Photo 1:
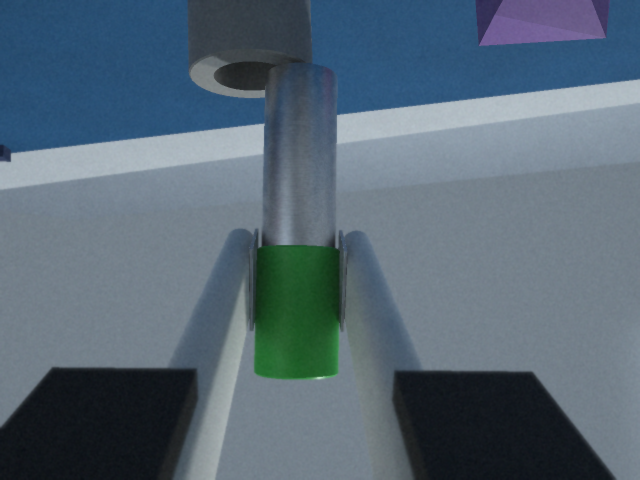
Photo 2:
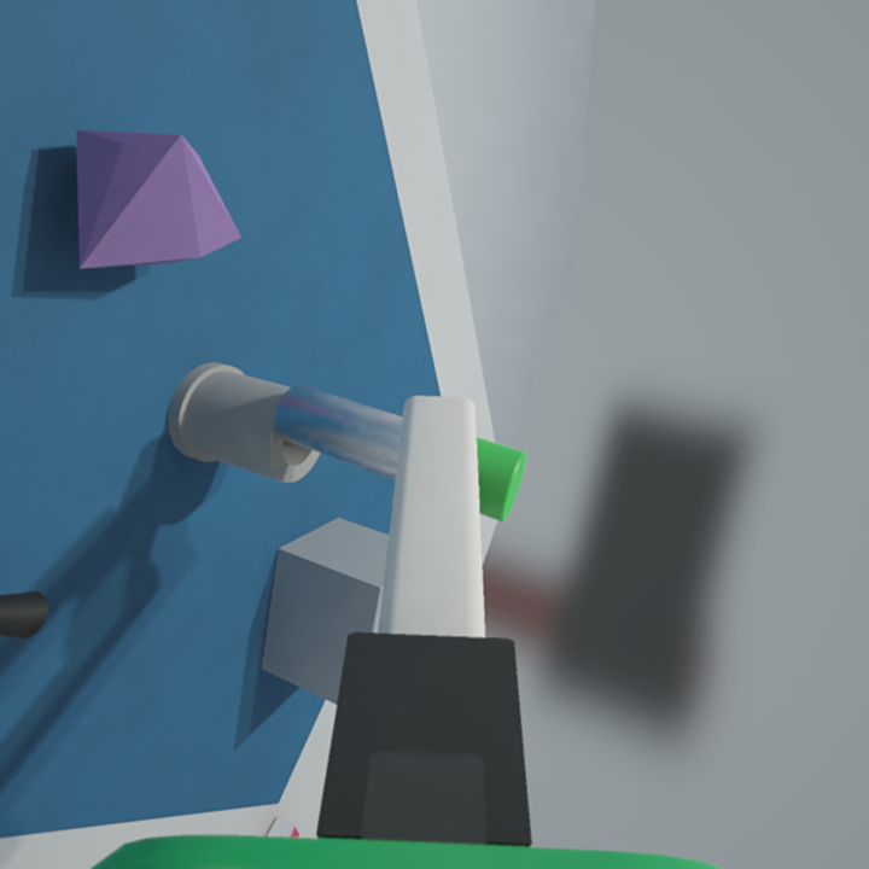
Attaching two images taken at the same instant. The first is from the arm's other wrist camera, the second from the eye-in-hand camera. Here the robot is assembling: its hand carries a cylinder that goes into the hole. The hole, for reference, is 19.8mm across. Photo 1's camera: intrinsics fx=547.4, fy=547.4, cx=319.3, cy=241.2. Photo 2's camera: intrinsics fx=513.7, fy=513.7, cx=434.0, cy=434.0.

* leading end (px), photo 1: [301, 77]
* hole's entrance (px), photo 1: [251, 77]
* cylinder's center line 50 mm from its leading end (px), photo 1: [298, 269]
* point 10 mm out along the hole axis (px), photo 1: [252, 114]
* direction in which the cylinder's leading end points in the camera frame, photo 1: [0.01, -0.99, 0.10]
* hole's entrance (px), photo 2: [300, 438]
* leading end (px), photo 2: [293, 412]
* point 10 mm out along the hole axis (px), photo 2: [325, 445]
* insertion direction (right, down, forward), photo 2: [-0.92, -0.25, 0.32]
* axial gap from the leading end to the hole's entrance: 1 mm
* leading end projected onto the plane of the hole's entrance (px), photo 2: [290, 411]
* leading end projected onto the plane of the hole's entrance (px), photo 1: [301, 73]

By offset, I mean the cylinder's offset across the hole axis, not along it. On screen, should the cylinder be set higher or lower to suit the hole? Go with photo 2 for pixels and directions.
lower

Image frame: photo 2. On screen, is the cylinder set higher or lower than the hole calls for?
higher

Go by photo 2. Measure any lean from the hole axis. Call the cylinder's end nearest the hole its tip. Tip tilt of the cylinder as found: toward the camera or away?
As found, the tip is tilted 2° toward the camera.

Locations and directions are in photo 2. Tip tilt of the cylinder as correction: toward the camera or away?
As correction, the tip should be tilted 2° away from the camera.

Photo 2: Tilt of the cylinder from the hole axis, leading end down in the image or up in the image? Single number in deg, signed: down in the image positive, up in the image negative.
-3

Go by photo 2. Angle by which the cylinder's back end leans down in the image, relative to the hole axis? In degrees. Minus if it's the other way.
+3

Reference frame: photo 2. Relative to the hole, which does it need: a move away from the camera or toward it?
away

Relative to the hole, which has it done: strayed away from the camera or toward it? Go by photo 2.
toward
